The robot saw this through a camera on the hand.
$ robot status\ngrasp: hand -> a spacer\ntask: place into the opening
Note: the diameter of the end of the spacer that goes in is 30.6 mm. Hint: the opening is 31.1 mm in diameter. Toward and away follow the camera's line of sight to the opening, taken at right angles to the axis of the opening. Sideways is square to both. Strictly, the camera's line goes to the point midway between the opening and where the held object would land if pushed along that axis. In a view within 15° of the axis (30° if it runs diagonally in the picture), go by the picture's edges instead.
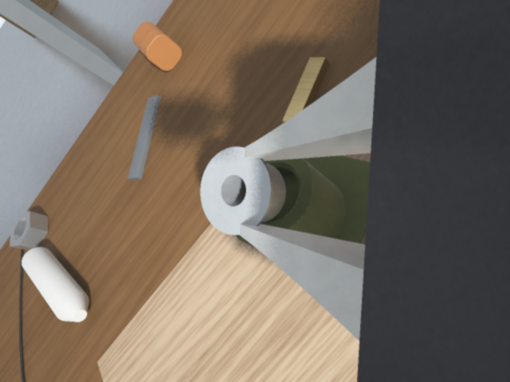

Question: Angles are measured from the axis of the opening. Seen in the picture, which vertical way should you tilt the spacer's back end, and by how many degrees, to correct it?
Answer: Up, 14°
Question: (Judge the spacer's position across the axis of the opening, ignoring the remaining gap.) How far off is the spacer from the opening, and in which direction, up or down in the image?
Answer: 3.1 mm down
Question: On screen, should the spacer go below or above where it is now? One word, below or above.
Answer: above
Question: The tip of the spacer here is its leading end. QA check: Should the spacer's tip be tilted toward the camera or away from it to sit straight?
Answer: The tip should be tilted 10° toward the camera.
